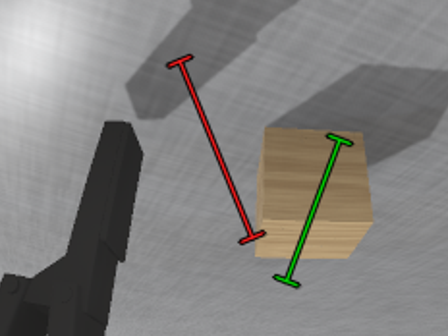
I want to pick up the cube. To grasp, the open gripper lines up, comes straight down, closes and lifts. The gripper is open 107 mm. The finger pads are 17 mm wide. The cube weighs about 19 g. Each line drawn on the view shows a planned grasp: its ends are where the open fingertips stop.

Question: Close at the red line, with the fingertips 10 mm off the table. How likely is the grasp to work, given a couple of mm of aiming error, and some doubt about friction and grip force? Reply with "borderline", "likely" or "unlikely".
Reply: unlikely
